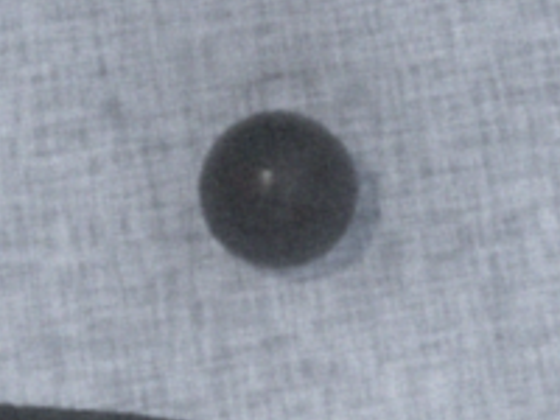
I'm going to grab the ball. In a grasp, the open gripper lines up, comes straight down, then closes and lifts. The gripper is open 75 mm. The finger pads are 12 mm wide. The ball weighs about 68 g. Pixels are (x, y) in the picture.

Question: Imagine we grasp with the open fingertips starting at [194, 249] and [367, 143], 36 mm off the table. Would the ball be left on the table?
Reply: No.
